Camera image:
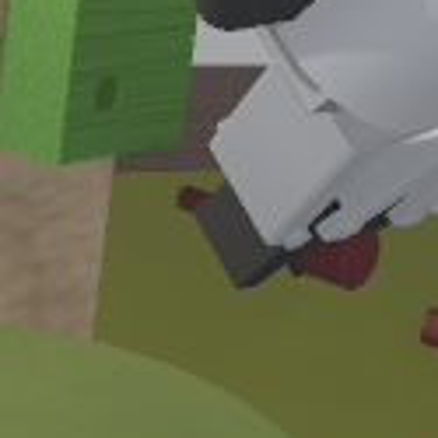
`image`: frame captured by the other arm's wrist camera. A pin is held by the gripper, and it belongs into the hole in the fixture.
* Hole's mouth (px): [108, 94]
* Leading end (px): [183, 196]
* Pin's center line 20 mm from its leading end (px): [269, 226]
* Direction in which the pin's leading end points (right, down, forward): [-0.67, -0.30, 0.68]
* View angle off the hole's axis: 52°
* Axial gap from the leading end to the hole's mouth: 6.0 mm
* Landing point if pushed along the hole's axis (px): [158, 188]
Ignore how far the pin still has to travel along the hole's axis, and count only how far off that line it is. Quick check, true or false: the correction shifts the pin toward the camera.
True
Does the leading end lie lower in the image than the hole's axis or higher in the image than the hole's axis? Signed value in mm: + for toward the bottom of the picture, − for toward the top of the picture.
13.7
